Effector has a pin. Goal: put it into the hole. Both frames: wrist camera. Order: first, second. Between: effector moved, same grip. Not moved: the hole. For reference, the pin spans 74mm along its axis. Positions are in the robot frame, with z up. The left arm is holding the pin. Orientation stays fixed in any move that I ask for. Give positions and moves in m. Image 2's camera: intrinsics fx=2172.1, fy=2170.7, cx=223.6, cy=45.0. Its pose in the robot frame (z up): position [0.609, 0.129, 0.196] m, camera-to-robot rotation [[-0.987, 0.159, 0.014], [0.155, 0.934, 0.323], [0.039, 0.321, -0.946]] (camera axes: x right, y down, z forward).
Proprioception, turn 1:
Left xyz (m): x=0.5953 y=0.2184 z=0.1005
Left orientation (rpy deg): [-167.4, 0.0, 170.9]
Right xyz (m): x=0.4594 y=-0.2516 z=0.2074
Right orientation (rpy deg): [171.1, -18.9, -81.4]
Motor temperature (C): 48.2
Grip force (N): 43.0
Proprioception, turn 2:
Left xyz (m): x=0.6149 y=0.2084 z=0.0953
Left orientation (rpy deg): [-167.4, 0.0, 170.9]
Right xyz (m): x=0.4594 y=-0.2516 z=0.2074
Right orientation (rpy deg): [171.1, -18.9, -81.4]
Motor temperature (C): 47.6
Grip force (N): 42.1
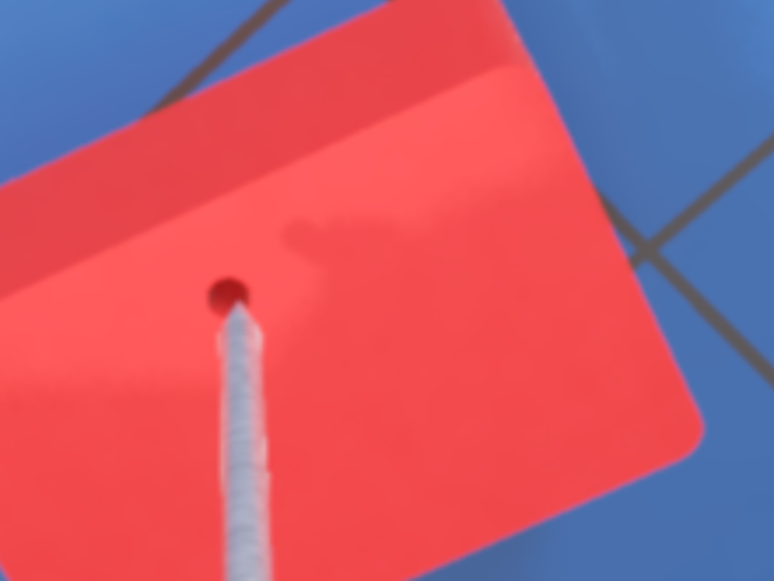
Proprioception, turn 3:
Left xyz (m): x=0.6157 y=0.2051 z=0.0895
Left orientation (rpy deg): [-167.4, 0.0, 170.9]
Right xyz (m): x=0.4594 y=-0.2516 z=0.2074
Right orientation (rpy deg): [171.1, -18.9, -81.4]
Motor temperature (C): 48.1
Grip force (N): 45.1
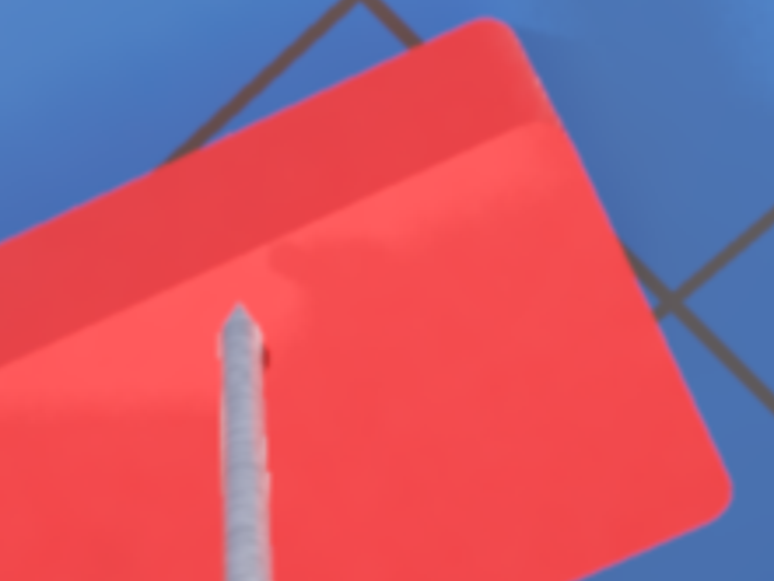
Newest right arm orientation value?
[171.1, -18.9, -81.4]
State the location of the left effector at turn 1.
x=0.5953 y=0.2184 z=0.1005
